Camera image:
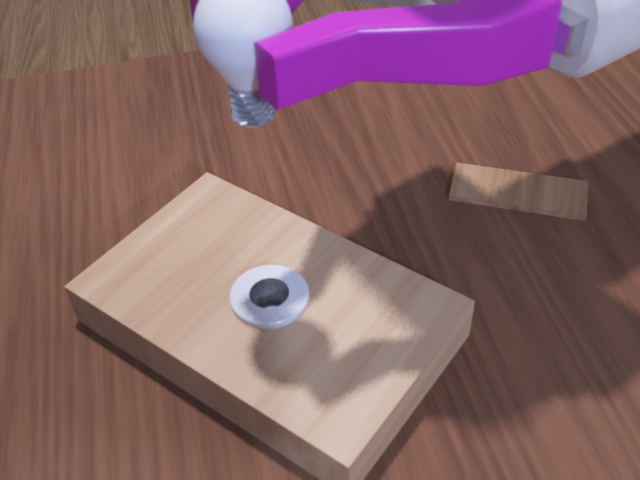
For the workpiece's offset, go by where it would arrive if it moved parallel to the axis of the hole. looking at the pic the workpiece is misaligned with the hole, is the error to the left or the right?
to the right
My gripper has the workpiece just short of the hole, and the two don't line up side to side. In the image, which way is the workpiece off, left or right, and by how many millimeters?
Right, 2 mm
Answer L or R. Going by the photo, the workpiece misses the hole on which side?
R
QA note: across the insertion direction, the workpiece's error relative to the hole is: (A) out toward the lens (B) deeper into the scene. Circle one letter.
B
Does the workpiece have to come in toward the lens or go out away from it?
in
